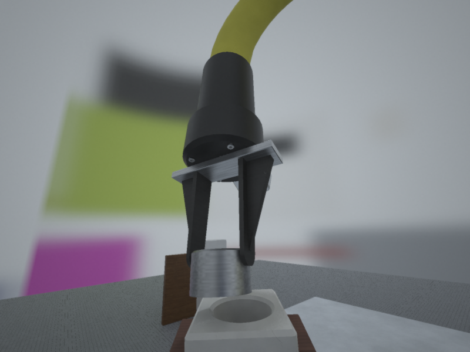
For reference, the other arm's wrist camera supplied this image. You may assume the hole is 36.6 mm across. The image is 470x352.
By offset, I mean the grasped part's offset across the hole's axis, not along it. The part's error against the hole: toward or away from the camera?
Toward

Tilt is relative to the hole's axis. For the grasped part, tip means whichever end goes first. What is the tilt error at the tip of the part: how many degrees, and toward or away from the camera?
12° toward the camera

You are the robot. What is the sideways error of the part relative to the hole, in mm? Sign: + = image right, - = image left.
-12.3 mm

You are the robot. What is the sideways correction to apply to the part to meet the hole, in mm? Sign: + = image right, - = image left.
+12.3 mm

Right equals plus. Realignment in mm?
12.3 mm
